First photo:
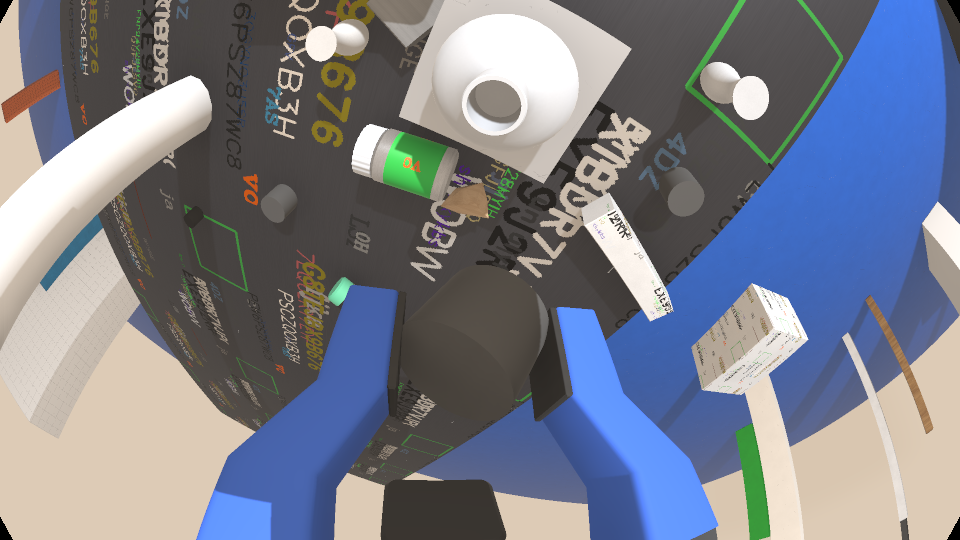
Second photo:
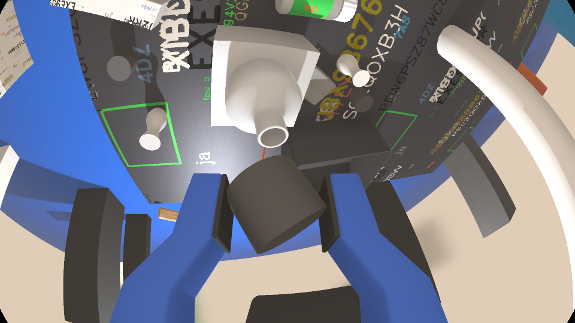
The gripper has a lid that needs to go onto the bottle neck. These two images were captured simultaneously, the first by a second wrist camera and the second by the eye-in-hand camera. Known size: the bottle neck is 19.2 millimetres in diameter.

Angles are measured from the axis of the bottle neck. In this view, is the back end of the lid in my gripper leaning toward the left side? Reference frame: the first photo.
Yes
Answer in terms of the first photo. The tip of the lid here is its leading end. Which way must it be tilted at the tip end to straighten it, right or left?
left
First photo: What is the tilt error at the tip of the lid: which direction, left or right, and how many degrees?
Right, 20°
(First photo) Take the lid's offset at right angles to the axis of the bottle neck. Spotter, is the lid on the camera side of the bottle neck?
No
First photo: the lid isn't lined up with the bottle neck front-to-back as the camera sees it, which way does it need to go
forward, toward the camera
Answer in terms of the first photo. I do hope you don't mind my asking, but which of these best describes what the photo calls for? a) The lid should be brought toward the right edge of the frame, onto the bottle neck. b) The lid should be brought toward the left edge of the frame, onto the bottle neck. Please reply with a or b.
b
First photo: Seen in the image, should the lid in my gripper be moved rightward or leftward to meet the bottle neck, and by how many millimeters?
Leftward, 12.4 mm
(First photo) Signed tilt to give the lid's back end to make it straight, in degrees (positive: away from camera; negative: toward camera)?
+6°
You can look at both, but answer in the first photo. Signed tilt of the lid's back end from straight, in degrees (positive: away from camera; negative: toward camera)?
-6°
